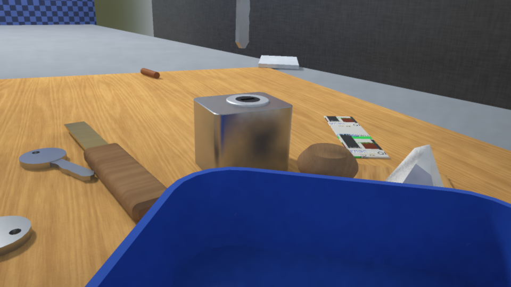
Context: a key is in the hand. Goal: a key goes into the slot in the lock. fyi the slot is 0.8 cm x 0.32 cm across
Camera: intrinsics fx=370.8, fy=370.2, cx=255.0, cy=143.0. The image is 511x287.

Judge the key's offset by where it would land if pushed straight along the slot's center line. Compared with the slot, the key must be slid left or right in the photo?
Right
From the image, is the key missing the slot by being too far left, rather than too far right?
Yes
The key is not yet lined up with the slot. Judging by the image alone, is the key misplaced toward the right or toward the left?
Toward the left
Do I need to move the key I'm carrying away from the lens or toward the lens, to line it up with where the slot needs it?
I need to move it away from the lens.
